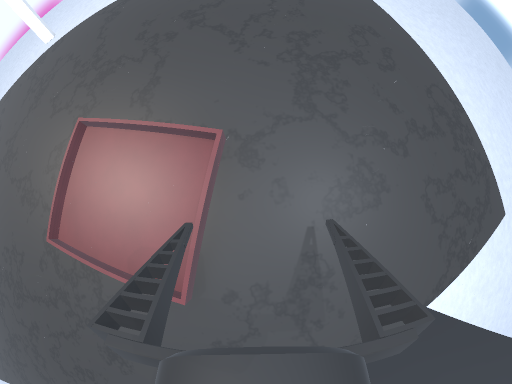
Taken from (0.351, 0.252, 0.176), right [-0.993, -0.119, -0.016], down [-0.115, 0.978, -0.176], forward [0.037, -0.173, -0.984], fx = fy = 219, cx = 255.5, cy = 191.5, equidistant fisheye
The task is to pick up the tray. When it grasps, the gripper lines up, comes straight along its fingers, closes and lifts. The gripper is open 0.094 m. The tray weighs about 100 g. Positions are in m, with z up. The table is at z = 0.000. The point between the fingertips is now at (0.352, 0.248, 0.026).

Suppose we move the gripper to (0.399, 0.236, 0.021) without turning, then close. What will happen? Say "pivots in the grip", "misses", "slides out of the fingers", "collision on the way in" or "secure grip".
misses

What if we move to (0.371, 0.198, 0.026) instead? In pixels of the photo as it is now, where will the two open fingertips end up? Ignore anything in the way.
(180, 156) and (305, 152)
